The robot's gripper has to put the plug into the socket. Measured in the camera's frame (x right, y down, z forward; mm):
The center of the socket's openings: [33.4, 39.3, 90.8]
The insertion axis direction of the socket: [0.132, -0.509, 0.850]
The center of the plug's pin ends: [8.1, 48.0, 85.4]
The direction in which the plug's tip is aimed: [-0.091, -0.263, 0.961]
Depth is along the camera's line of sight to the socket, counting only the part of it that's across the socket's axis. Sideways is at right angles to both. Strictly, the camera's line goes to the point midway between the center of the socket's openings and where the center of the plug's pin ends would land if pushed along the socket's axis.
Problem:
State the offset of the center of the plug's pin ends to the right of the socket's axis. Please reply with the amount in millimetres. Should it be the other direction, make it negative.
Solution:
-24.3
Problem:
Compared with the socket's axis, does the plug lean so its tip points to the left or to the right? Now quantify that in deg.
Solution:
15° left
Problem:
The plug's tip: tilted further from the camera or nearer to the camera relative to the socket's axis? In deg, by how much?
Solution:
14° further
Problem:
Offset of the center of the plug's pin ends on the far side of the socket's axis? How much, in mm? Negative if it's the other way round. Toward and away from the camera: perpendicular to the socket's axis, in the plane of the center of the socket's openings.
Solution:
0.8
